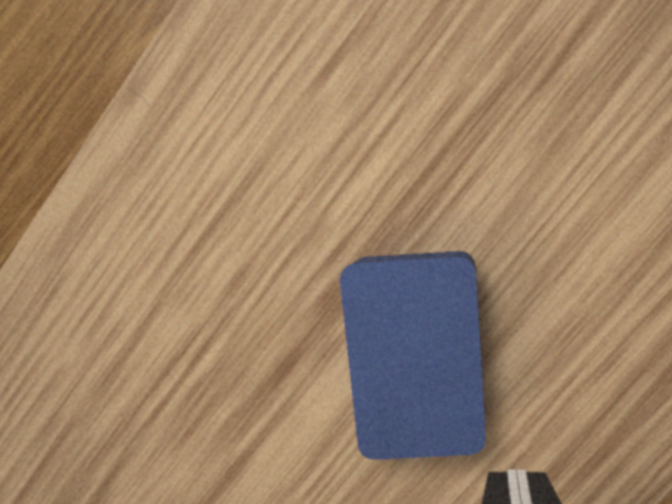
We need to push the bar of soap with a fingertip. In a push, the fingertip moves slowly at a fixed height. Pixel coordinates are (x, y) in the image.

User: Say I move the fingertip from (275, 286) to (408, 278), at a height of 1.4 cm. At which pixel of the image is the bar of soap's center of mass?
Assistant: (417, 354)

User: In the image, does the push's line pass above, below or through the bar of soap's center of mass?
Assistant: Above it

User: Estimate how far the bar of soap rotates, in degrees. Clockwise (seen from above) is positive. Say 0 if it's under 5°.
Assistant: 29
